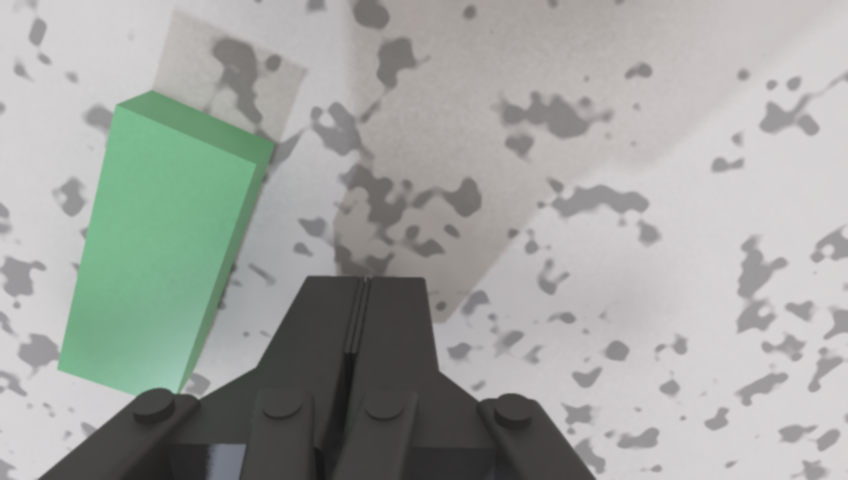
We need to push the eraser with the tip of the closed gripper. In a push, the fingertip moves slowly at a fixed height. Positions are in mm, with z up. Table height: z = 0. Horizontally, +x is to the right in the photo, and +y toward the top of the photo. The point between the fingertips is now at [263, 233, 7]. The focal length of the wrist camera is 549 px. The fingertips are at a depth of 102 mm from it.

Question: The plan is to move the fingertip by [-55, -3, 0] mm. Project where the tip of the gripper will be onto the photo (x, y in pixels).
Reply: [76, 343]

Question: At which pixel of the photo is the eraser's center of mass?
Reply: [162, 260]

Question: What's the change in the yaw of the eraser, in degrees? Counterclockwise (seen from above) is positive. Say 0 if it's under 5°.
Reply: -47

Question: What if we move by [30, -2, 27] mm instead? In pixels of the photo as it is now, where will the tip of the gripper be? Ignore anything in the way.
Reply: [560, 450]
